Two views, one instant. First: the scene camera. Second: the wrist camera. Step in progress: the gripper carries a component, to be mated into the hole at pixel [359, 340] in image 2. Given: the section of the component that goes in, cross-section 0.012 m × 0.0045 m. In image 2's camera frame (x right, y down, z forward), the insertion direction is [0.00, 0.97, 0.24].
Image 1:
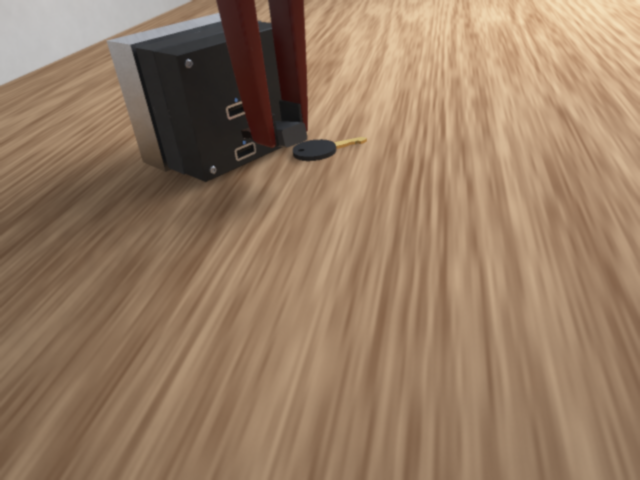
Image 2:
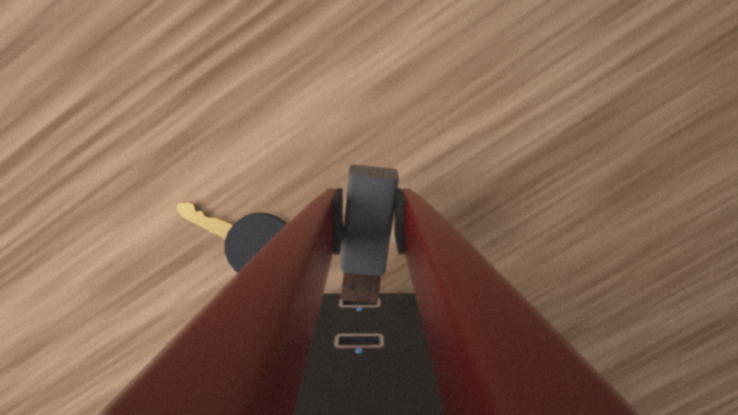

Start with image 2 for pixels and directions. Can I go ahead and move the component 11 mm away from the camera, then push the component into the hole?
No. That move goes the wrong way. Tilt the component's rear end 5.7 deg left and 10.1 deg away from the camera, pivoting on its tip. Move the component 11 mm towards the camera. Then slide it straight in.
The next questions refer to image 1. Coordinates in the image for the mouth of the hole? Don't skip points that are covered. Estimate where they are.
[237, 109]
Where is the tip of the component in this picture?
[250, 131]
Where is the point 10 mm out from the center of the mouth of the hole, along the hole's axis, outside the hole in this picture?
[248, 112]
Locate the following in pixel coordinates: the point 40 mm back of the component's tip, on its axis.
[291, 134]
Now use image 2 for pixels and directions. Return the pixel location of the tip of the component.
[359, 297]
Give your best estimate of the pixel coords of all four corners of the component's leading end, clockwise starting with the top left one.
[341, 292], [377, 295], [377, 303], [340, 300]
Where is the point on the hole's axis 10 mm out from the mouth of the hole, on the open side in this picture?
[358, 310]
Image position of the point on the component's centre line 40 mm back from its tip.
[372, 183]
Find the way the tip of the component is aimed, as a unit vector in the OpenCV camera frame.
[-0.10, 0.91, 0.41]
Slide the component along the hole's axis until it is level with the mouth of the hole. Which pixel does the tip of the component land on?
[359, 322]
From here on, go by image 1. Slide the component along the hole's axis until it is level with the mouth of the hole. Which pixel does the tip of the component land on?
[241, 128]
